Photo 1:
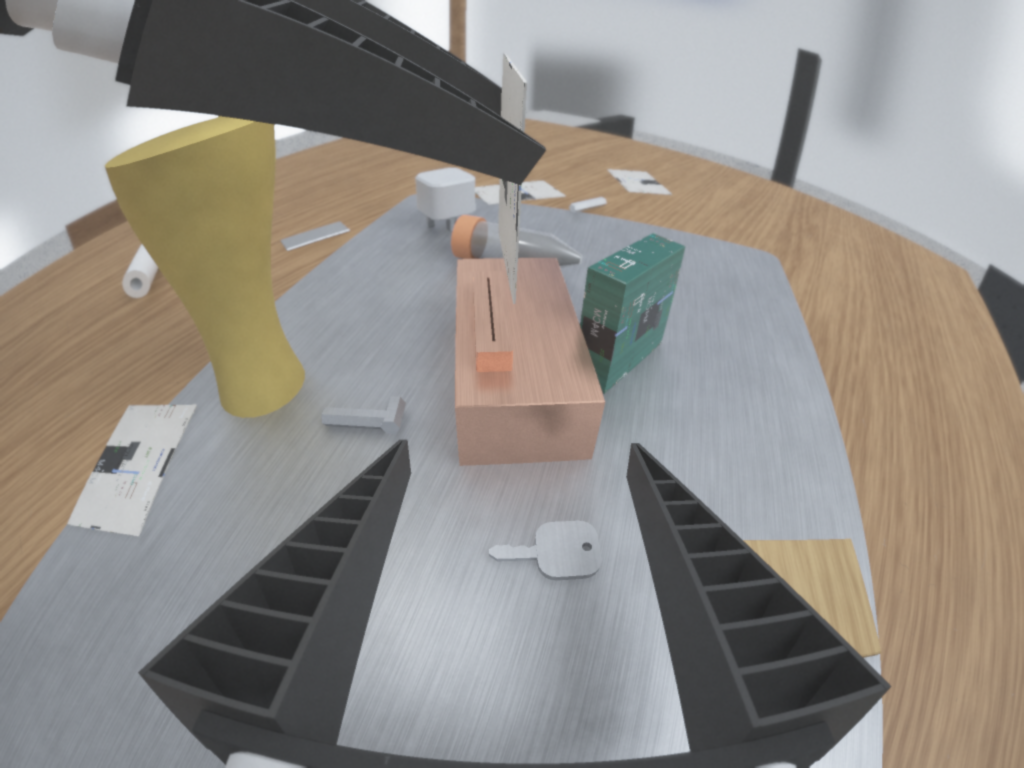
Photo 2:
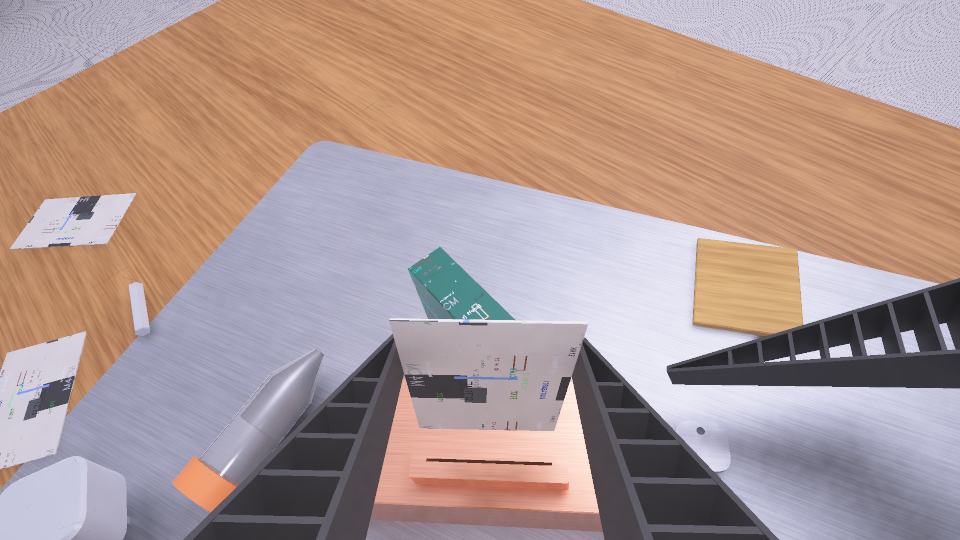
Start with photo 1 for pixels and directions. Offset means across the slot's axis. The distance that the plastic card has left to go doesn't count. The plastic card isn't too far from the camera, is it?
No, it isn't.
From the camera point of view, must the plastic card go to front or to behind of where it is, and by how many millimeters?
To behind, 1.4 mm
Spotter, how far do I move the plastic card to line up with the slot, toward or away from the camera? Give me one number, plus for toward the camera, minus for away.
-1.4 mm
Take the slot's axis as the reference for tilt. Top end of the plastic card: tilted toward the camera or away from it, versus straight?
Toward
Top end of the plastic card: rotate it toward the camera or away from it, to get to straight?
Away
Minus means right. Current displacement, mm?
-6.5 mm
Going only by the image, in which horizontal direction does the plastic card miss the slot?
Rightward
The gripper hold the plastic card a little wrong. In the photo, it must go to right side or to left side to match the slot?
Left side
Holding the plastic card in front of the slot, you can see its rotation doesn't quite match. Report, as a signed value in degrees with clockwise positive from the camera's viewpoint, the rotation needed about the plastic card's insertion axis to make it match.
+3 degrees
